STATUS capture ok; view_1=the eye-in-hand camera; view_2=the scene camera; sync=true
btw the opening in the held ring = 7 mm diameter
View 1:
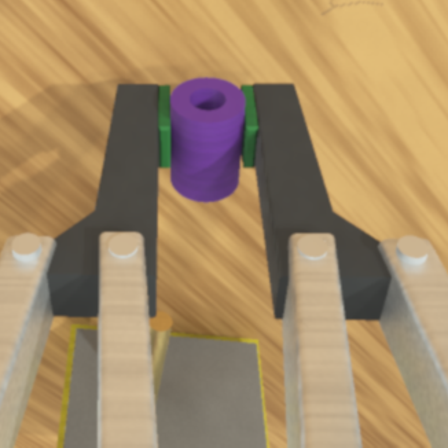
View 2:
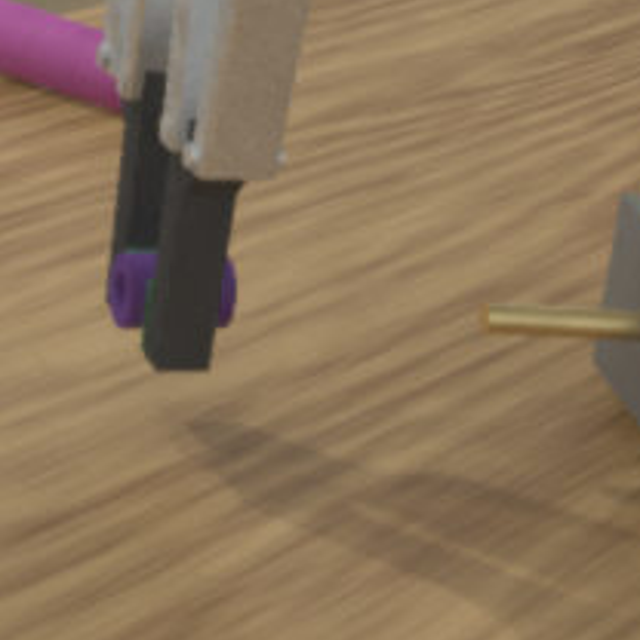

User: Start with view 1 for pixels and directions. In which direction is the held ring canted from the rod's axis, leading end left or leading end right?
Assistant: Right

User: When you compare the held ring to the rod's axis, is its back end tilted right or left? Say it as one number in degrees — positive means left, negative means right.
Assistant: 7

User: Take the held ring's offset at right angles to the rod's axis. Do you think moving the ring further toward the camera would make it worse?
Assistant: Yes

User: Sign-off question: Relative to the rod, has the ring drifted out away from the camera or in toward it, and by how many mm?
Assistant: In toward the camera, 0.7 mm
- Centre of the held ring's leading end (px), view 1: (204, 179)
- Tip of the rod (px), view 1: (160, 321)
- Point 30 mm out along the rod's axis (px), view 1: (174, 242)
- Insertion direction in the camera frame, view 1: [-0.09, 0.77, 0.63]
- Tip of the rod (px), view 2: (485, 317)
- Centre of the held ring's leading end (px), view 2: (225, 291)
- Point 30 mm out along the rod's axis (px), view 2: (337, 309)
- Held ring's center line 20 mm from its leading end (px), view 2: (125, 290)
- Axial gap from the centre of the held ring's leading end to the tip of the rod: 51.7 mm
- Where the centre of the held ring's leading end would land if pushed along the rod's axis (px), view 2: (481, 305)
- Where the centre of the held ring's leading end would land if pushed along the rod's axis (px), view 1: (174, 326)

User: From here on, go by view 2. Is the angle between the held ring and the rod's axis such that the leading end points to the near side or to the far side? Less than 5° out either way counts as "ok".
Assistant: Far side

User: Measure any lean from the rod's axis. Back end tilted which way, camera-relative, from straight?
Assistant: Toward the camera.

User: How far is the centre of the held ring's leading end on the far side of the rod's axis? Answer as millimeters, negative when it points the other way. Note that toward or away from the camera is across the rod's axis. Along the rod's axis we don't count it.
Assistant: 2.9

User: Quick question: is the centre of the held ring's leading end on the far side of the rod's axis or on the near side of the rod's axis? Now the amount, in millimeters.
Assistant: Far side, 2.9 mm
